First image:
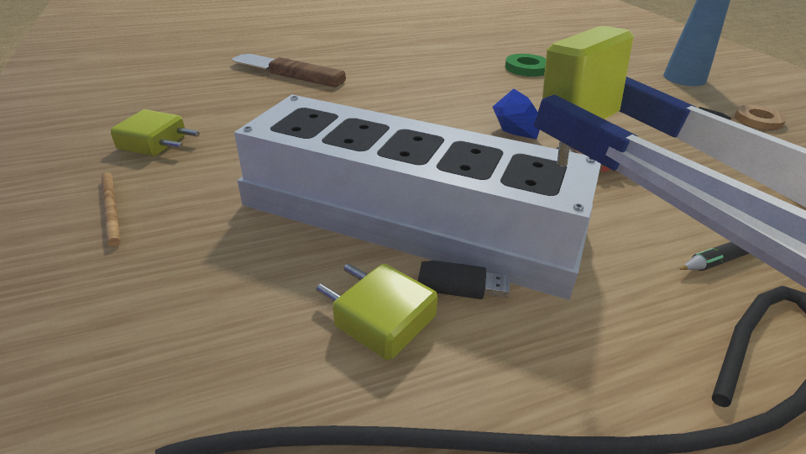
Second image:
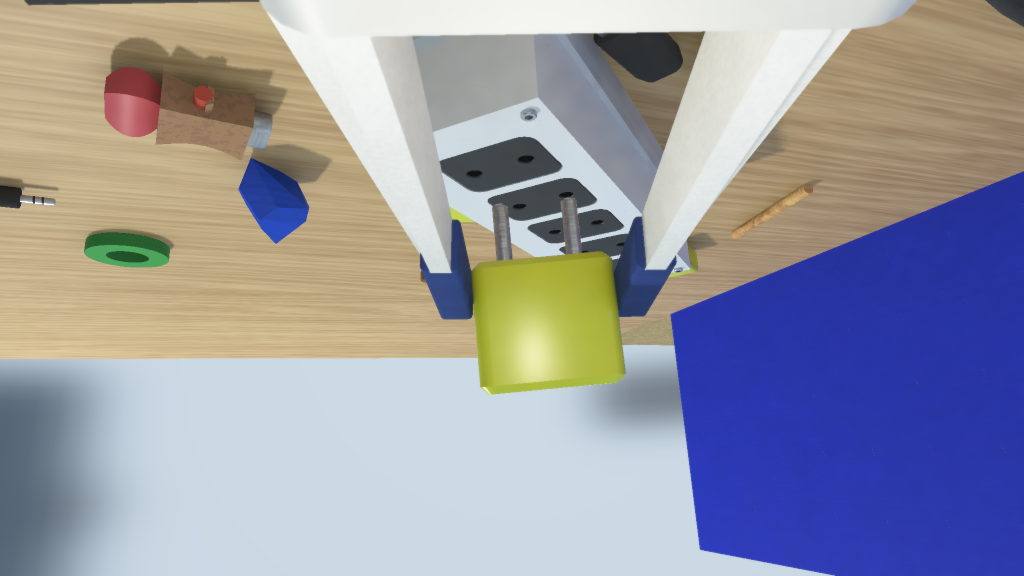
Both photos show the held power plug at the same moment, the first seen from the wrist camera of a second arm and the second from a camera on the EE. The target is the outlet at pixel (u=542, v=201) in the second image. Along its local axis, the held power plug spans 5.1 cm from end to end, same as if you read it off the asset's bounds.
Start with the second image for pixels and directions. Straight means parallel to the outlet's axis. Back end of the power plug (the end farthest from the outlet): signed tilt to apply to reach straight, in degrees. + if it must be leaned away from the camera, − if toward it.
-6°
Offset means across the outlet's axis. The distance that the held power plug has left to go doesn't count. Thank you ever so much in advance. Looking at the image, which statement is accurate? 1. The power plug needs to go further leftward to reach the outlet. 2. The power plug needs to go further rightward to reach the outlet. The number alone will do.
2
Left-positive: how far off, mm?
2.8 mm
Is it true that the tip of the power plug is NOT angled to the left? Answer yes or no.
no
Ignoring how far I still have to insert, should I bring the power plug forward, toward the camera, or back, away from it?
I should bring it back.
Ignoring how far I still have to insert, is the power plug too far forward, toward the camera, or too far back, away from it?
It's too far forward.
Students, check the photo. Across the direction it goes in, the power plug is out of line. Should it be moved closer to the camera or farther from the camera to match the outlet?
Farther
